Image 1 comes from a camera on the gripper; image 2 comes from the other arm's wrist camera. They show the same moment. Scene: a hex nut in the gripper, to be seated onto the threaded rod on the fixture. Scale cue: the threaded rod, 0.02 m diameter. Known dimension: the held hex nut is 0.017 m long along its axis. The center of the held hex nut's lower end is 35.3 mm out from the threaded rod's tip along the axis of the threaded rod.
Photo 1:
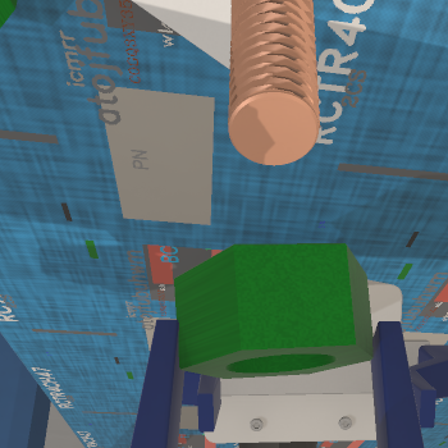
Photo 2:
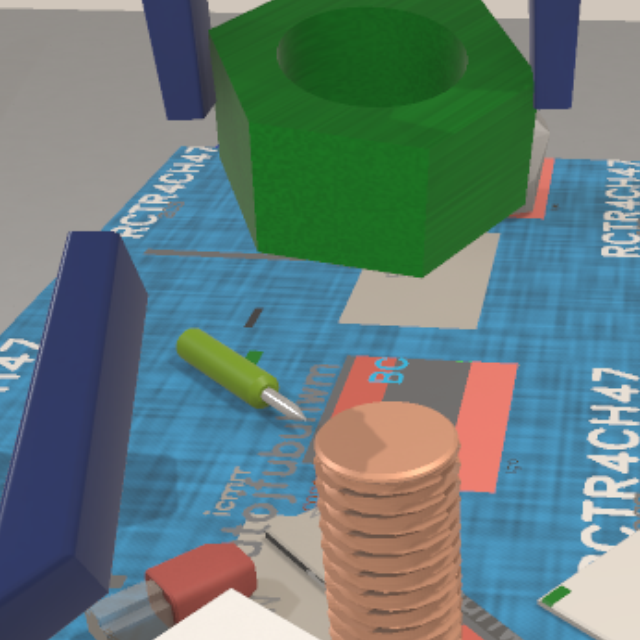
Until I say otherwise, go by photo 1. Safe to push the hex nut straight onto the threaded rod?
No. Tilt the hex nut's back end 4° left and 15° to the near side, pivoting on its leading end. Then push it straight on.
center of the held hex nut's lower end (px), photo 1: (273, 275)
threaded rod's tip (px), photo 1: (273, 133)
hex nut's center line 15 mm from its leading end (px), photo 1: (280, 353)
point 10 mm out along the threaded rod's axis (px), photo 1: (274, 170)
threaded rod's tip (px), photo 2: (386, 435)
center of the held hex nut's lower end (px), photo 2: (371, 182)
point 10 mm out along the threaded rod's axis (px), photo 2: (383, 369)
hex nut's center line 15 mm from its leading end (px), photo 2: (372, 70)
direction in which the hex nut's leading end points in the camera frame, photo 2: [-0.07, 0.70, 0.71]
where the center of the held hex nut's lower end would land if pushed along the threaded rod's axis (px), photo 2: (384, 435)
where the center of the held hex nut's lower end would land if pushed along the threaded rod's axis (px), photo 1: (272, 132)
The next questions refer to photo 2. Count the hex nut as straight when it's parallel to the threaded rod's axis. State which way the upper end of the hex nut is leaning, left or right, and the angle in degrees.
Right, 3 degrees
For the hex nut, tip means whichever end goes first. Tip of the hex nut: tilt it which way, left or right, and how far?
3° to the right
